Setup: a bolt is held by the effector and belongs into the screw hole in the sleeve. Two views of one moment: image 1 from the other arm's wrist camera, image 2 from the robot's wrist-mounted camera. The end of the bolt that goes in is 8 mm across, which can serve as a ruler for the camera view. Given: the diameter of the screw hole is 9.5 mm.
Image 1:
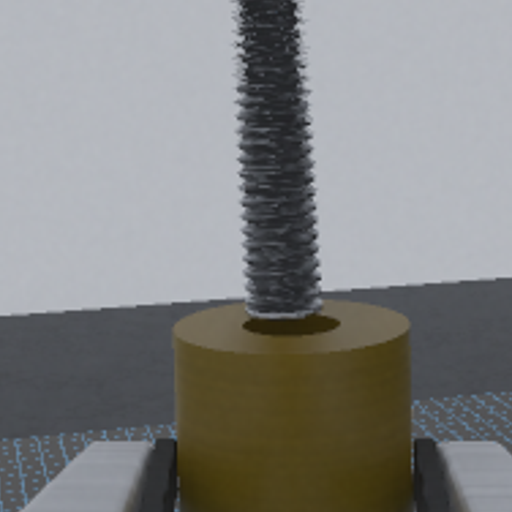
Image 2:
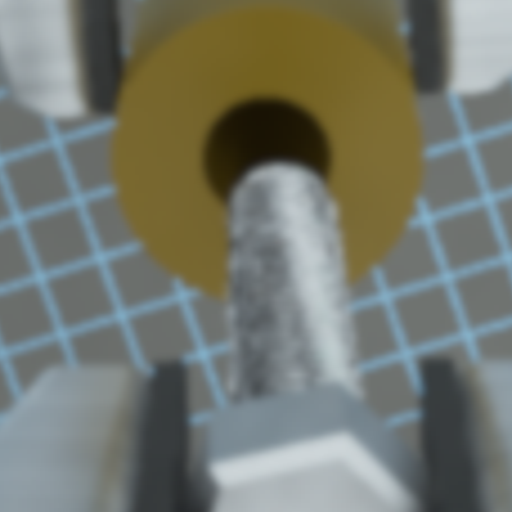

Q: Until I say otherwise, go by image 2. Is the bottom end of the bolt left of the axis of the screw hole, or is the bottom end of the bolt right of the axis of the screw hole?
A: Right
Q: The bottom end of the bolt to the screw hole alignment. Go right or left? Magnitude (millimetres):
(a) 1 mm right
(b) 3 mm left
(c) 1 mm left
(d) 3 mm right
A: c
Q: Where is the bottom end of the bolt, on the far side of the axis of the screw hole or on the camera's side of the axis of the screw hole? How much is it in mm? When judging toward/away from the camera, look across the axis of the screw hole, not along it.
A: Far side, 4 mm
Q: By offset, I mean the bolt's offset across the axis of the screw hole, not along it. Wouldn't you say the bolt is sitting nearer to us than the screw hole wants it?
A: No
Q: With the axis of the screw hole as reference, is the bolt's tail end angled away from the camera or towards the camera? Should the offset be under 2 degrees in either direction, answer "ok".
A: ok
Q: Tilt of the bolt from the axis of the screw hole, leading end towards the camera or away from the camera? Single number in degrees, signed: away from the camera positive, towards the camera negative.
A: 0
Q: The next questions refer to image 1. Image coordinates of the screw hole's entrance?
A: (291, 324)
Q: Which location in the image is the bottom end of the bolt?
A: (284, 312)
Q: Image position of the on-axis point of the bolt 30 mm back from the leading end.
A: (268, 9)
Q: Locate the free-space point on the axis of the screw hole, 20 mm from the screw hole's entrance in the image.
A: (285, 117)
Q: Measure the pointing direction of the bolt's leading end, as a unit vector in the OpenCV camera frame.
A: [0.05, 1.00, 0.07]
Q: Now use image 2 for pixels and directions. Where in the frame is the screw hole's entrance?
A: (266, 158)
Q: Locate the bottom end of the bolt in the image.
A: (281, 215)
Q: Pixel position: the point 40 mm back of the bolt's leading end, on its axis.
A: (301, 480)
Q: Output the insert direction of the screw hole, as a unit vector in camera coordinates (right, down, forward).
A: [0.04, -0.16, 0.99]
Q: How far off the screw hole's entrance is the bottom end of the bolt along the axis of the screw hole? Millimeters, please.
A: 0 mm
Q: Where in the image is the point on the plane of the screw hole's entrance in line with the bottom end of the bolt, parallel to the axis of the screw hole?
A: (281, 214)
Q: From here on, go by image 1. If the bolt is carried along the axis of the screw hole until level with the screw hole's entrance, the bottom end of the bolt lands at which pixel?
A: (284, 314)
